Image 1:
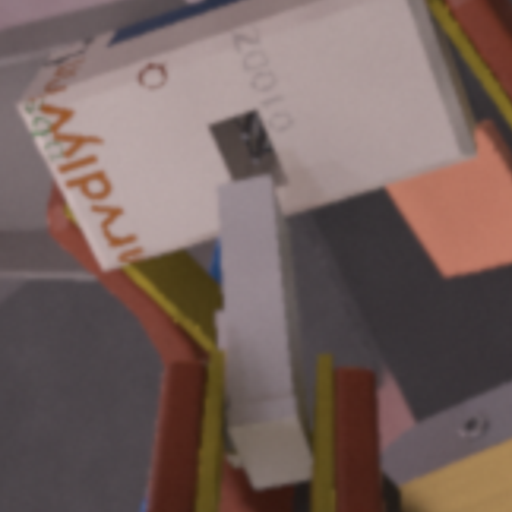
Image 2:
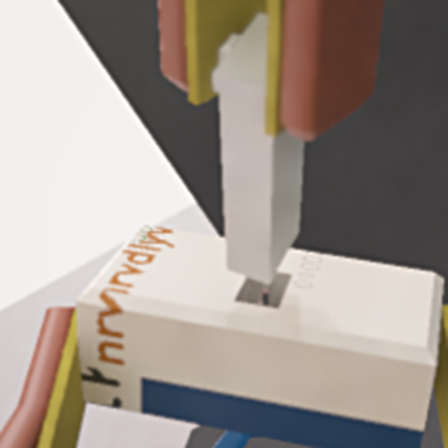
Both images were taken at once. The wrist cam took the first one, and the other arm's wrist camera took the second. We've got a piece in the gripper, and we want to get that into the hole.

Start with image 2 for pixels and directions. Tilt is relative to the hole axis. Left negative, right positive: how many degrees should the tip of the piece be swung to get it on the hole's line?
-2°

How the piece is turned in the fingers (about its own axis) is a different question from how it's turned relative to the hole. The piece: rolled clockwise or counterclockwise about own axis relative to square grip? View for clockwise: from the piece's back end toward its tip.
counterclockwise

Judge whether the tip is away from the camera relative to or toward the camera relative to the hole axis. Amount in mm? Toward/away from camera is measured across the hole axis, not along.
toward, 3 mm

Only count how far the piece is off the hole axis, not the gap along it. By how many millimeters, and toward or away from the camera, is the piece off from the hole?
3 mm toward the camera.

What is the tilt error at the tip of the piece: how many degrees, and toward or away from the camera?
22° away from the camera

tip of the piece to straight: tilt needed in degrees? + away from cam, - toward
-22°

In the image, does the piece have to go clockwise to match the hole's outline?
No.
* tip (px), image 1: (253, 207)
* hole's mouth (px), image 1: (248, 154)
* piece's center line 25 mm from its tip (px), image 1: (271, 411)
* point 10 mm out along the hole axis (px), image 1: (236, 198)
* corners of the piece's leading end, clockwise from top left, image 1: (216, 183), (270, 172), (288, 230), (237, 240)
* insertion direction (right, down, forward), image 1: [0.07, -0.50, 0.86]
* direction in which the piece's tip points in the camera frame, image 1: [-0.10, -0.77, 0.64]
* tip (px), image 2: (263, 252)
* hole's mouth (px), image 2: (264, 287)
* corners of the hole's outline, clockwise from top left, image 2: (251, 266), (293, 274), (278, 309), (233, 301)
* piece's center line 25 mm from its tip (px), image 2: (265, 87)
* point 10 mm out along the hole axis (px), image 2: (269, 216)
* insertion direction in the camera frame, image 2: [-0.08, 0.89, 0.46]
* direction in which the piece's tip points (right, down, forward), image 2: [-0.04, 0.65, 0.76]
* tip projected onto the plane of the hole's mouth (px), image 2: (260, 298)
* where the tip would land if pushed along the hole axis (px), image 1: (260, 178)

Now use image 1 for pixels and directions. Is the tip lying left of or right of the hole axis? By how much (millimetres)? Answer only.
right, 2 mm

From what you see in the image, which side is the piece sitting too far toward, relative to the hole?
The right

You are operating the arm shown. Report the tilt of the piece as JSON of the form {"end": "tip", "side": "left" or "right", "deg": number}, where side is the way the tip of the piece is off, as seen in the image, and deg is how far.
{"end": "tip", "side": "left", "deg": 14}

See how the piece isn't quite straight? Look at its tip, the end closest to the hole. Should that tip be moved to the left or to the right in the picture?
Right
